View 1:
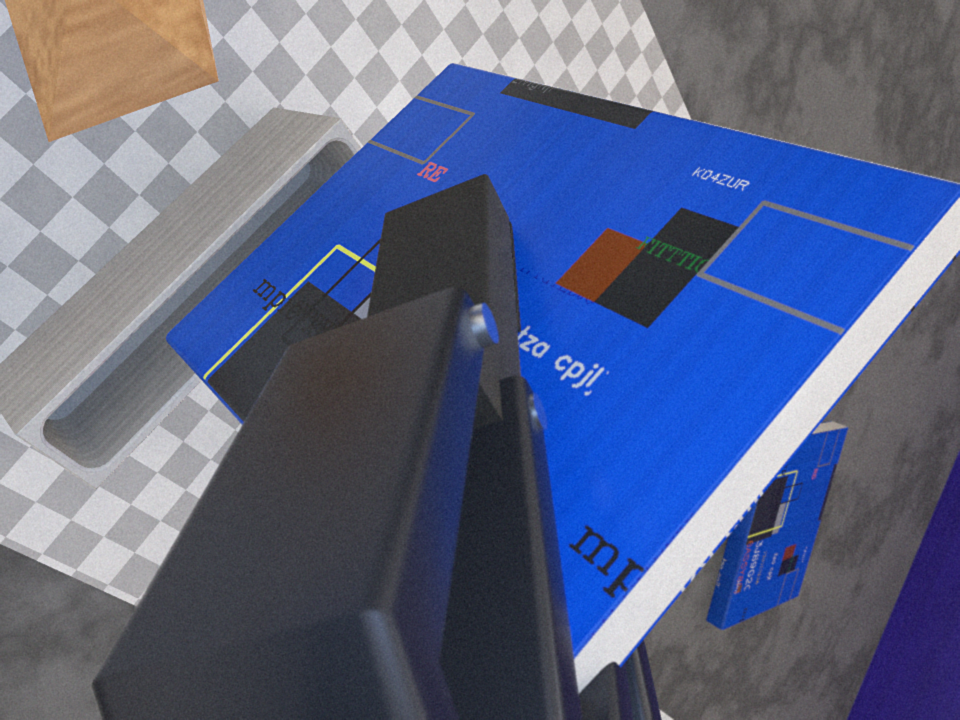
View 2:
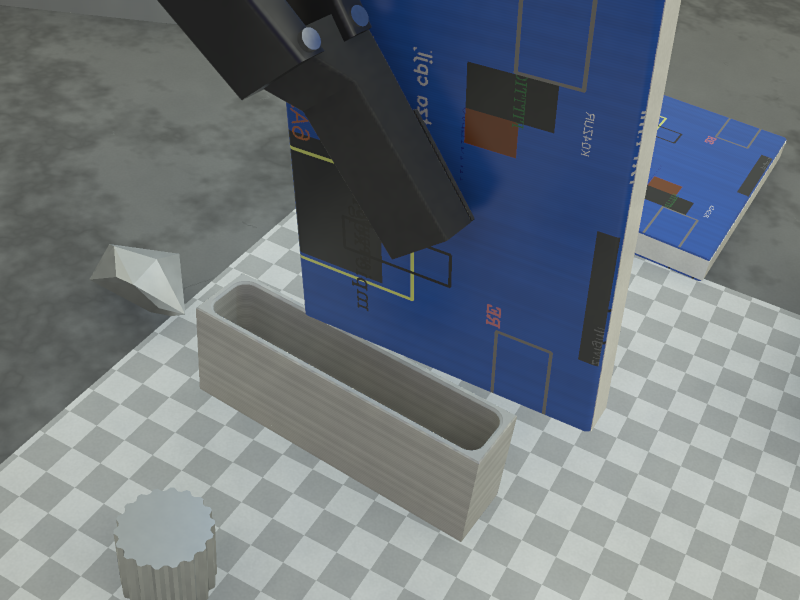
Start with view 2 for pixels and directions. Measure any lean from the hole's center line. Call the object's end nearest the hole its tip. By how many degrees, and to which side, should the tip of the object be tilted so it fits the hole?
6.0° to the left
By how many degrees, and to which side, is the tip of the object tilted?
6.0° to the right
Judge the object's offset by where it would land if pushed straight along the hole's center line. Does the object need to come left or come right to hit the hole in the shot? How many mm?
Left, 26.0 mm
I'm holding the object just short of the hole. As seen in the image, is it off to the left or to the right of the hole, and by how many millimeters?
To the right, 26.0 mm
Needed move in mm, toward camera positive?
-9.3 mm
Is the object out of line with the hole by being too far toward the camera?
Yes
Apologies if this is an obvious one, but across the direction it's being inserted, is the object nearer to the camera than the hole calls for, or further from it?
nearer
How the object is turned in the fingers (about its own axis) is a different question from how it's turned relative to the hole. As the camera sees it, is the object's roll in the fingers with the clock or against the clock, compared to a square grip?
against the clock
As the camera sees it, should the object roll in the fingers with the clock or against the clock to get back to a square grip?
with the clock
